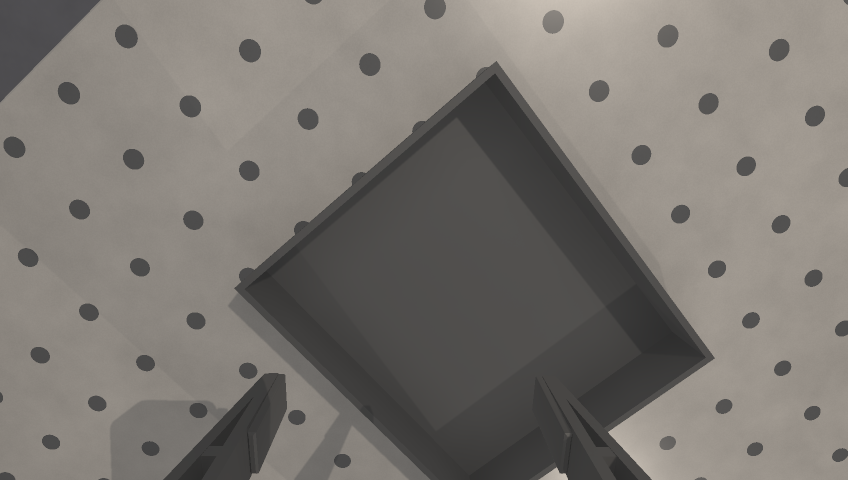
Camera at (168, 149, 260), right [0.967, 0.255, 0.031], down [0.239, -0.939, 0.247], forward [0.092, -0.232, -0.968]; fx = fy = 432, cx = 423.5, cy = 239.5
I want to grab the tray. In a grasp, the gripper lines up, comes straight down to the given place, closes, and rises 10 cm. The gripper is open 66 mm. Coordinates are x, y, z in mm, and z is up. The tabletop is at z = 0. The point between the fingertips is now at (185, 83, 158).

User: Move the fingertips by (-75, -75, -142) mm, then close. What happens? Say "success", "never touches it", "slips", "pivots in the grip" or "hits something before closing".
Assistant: hits something before closing

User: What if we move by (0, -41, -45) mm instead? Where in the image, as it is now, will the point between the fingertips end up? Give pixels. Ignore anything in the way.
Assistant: (384, 415)

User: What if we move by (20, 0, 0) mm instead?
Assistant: (481, 407)

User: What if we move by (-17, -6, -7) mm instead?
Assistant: (346, 383)
